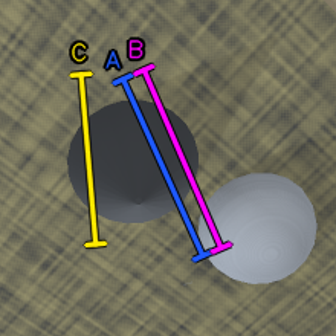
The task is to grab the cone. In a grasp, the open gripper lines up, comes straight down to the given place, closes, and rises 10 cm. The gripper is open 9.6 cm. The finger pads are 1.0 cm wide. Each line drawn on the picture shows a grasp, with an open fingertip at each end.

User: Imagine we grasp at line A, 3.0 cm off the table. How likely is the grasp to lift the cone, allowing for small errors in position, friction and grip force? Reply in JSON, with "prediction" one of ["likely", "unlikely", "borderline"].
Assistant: {"prediction": "unlikely"}
